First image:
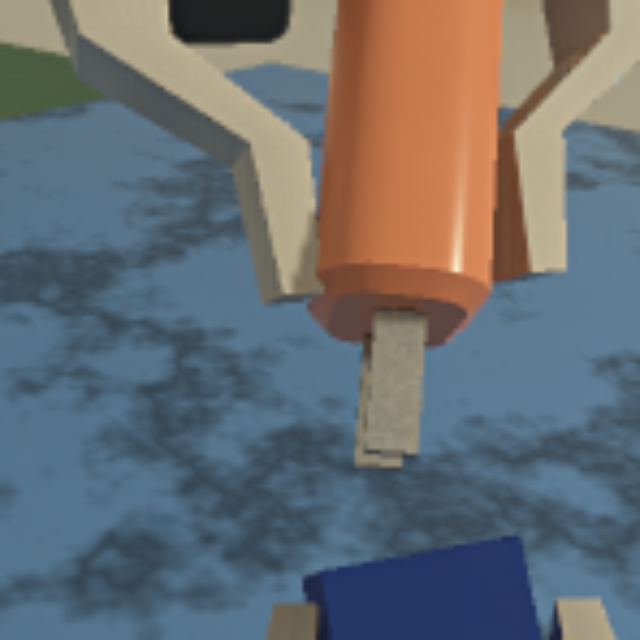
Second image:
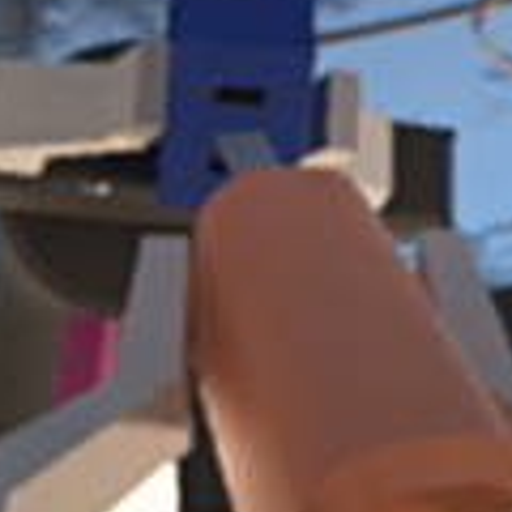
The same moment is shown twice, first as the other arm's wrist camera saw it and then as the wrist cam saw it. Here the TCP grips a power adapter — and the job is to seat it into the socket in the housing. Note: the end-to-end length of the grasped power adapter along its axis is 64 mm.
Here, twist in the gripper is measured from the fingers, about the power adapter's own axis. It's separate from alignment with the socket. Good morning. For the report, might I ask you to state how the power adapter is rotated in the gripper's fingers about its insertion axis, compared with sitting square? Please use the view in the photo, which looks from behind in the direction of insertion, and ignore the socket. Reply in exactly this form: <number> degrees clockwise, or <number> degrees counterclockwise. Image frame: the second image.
8 degrees clockwise
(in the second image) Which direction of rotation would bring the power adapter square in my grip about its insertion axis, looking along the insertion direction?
Counterclockwise
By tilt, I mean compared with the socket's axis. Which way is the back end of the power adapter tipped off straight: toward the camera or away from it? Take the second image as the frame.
The back end is tipped away from the camera.
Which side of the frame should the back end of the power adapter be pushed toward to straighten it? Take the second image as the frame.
Left
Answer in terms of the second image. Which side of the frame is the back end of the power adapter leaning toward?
Right
